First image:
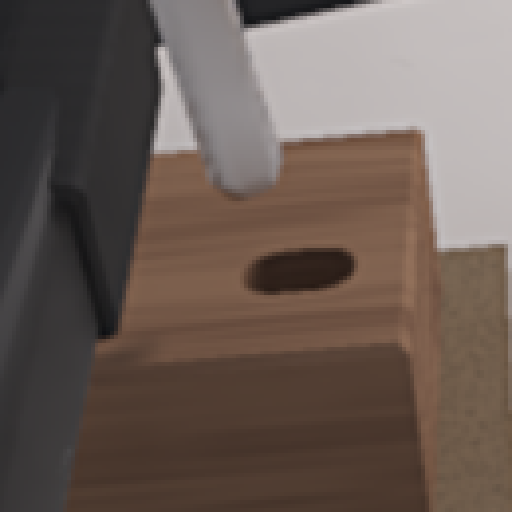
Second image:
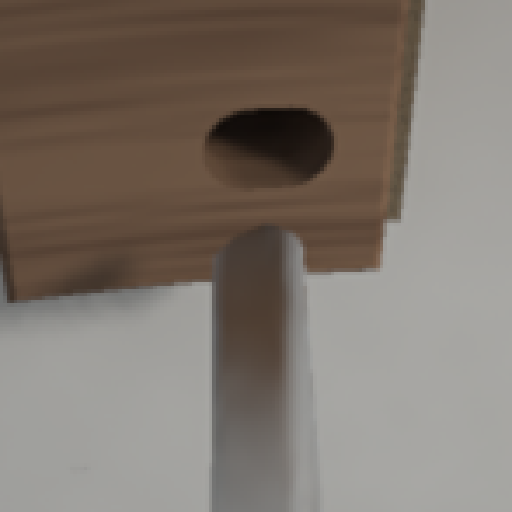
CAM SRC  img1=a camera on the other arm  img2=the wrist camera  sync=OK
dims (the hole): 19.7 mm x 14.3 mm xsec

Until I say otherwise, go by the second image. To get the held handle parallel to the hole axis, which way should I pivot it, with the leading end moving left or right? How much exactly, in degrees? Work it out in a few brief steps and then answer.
Leading end at (257, 241)
30 mm back along its center line: (262, 379)
If it were straight, that would be at (297, 378)
The difference has a component of 33.6 px left
At about 8.23 px/mm, that's 33.6 / 8.23 = 4.1 mm
Its back end leans asin(4.1 / 30) = 8° that way, so its leading end points right
So: left, 8°
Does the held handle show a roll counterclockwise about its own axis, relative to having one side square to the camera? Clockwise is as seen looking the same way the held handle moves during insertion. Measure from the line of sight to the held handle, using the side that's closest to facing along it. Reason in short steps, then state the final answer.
Across its leading end, its midline runs from (232, 250) to (281, 231)
Square to the camera, that would run from (230, 242) to (283, 240)
So it's rolled about 23° counterclockwise
So: yes
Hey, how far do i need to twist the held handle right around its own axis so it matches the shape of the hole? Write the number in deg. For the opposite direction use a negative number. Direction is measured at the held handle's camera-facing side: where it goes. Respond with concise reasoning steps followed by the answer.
Across its leading end, its midline runs from (232, 250) to (281, 231)
Matched to the hole, that would run from (230, 241) to (283, 241)
So it's rolled about 26° left
So: 26
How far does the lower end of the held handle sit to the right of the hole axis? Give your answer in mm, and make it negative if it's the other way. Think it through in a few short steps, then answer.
Leading end at (257, 241), hole at (269, 148)
Gap along the axis ≈ 18.0 mm
Pushed straight in, it lands at (237, 175)
Its miss has a component of 38.9 px left
Scale that way ≈ 6.7 px/mm
Offset = 38.9 / 6.7 = 5.8 mm
So: -5.8
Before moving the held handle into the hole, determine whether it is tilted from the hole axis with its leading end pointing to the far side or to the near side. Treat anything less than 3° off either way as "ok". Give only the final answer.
ok
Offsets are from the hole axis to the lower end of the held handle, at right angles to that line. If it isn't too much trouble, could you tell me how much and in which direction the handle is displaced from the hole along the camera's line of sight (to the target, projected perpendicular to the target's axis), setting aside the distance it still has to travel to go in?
3.0 mm away from the camera
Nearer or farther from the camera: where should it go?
nearer
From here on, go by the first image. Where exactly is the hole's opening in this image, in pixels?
(299, 270)
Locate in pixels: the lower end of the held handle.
(253, 190)
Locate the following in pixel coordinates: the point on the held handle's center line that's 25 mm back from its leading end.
(209, 53)
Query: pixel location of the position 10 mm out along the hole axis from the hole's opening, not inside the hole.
(291, 217)
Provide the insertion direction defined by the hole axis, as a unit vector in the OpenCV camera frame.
[0.10, 0.95, 0.30]
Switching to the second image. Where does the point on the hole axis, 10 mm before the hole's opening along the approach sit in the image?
(281, 182)
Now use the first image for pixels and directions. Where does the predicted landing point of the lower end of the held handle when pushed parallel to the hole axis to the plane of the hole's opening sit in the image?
(268, 287)
